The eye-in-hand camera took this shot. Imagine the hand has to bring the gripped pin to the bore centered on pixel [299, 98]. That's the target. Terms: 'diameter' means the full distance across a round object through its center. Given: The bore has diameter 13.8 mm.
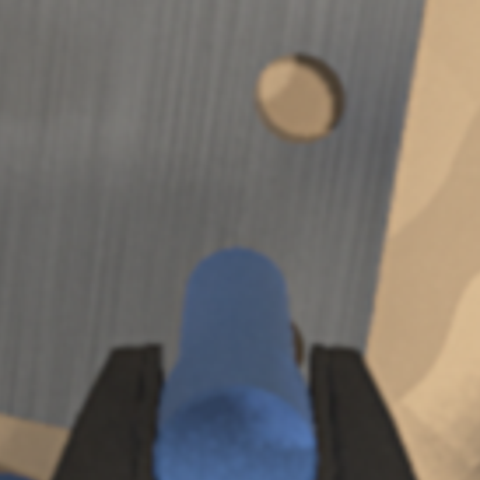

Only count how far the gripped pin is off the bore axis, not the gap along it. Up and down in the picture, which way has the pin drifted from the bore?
Down
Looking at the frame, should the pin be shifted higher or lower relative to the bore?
Higher
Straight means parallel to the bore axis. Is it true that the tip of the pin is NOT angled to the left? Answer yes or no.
no
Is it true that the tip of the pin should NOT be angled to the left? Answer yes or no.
yes
